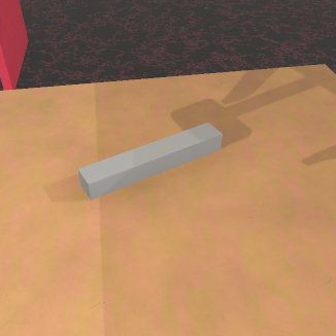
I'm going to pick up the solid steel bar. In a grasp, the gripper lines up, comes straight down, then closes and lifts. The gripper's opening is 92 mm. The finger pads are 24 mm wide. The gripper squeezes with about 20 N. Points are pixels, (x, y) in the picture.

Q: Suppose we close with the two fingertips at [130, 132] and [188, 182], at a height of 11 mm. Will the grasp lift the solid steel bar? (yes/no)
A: yes
